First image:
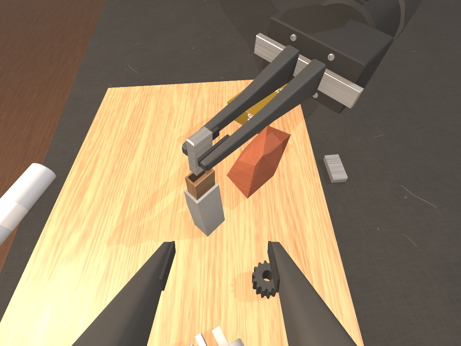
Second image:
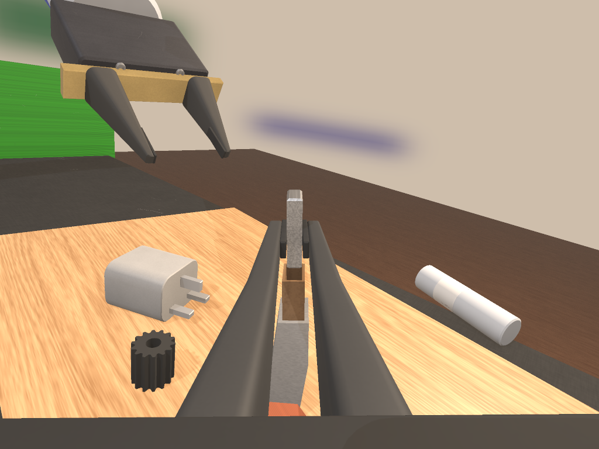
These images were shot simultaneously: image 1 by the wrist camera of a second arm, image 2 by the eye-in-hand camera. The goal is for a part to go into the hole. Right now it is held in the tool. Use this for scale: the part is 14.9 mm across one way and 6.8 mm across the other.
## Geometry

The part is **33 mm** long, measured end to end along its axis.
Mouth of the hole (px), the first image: (200, 173)
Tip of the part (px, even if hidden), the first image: (201, 167)
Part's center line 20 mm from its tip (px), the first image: (200, 148)
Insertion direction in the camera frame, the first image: [-0.04, 0.52, 0.85]
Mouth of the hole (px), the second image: (293, 272)
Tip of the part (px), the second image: (294, 261)
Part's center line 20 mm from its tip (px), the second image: (294, 221)
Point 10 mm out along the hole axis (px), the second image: (293, 253)
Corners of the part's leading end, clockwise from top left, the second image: (289, 255), (299, 255), (299, 268), (289, 267)
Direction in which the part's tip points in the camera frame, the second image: [-0.01, 0.93, 0.37]
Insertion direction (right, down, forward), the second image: [0.00, 0.94, 0.34]
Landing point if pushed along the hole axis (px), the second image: (294, 273)
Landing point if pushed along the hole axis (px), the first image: (201, 172)
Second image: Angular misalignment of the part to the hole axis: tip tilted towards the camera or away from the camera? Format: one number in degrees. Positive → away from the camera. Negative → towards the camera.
1.6
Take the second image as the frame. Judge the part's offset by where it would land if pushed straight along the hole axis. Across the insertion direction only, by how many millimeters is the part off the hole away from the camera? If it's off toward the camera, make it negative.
-1.9 mm
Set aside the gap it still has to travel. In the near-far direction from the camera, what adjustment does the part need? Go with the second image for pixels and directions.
Move it farther from the camera.
